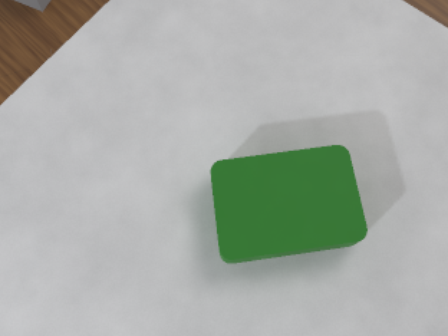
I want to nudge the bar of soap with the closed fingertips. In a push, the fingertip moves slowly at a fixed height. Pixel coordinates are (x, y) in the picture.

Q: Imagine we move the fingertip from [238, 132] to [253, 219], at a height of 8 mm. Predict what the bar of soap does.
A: It slides, and turns counterclockwise by about 35° (seen from above).
